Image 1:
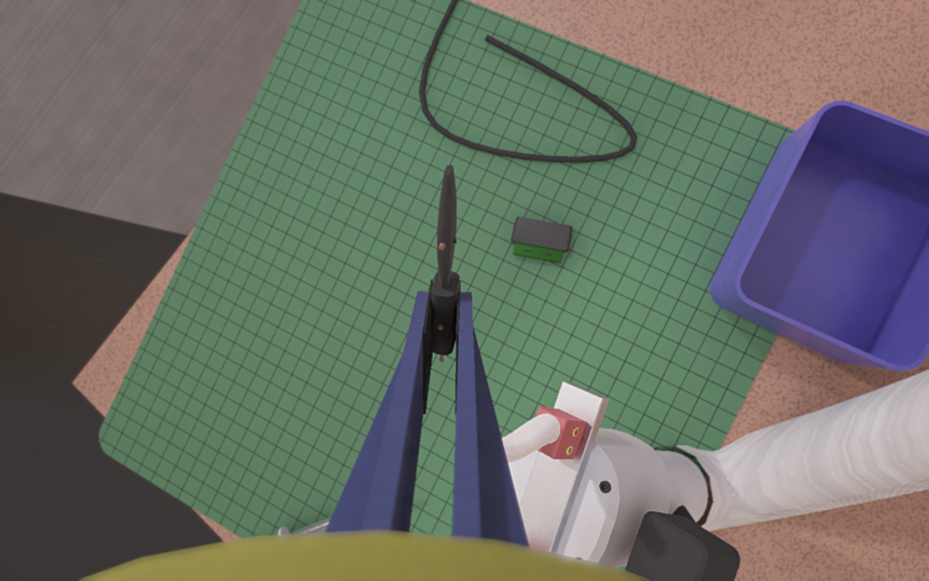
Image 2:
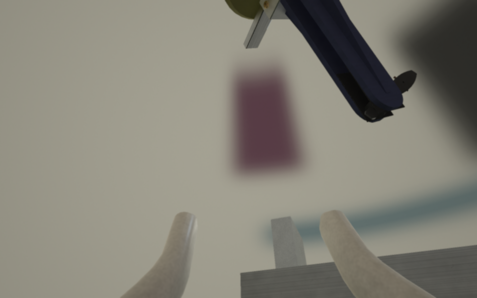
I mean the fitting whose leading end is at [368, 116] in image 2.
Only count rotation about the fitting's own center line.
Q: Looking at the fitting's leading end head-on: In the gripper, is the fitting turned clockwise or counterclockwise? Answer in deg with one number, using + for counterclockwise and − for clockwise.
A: 10
